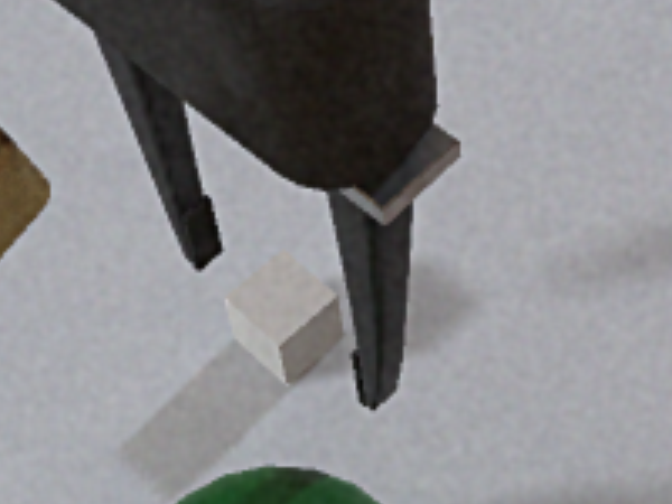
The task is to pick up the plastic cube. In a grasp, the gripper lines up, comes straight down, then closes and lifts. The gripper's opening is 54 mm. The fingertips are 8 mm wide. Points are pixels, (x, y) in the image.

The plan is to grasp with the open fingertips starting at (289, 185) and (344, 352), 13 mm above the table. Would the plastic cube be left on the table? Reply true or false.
true
